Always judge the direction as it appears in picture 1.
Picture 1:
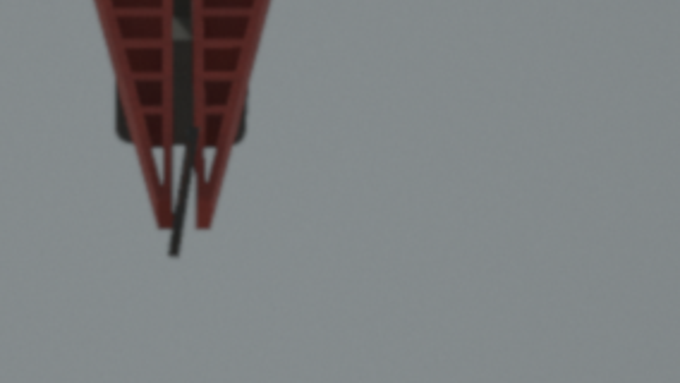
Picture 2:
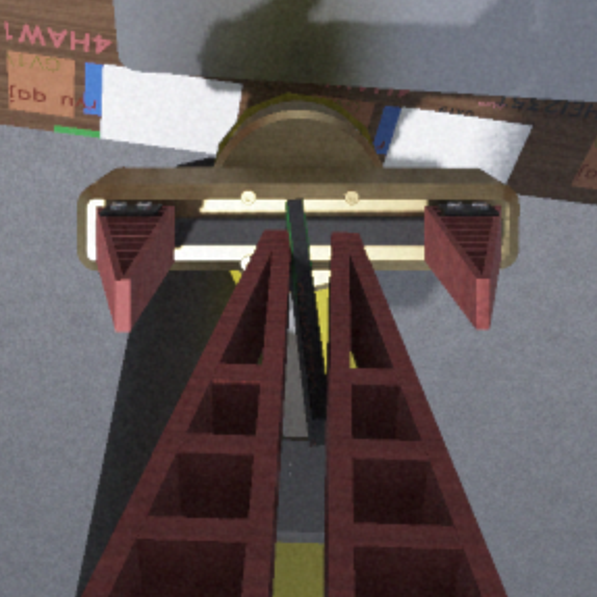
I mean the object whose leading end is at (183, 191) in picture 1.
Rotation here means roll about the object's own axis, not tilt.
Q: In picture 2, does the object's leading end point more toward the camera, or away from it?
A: away
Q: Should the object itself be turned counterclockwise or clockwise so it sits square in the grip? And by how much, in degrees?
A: counterclockwise, 9.4°
